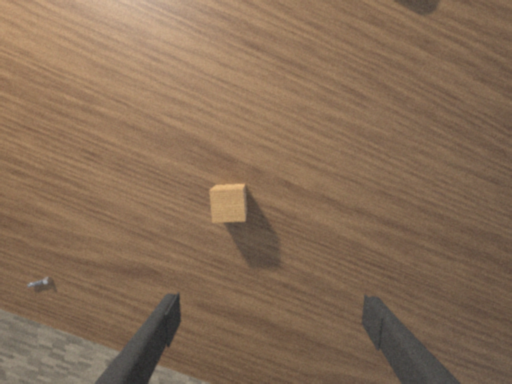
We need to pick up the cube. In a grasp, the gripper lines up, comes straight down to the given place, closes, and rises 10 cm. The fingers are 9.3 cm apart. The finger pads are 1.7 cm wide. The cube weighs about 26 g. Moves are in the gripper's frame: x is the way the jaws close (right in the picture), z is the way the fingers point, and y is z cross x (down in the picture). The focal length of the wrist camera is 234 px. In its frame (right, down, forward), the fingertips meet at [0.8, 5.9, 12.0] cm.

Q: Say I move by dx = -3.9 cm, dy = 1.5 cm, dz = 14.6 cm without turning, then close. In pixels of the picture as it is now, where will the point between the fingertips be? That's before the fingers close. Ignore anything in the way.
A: [230, 233]

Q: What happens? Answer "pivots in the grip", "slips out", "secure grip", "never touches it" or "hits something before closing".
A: never touches it
